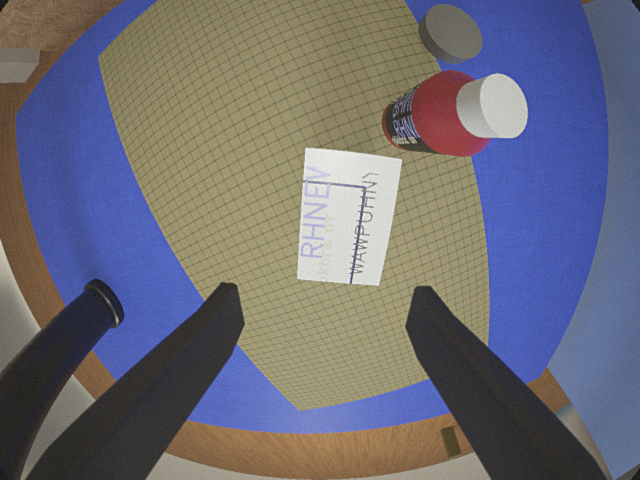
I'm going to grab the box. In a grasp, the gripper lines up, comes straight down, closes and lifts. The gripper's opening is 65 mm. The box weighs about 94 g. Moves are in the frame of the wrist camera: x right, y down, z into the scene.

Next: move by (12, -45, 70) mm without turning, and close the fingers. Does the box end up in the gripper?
Yes
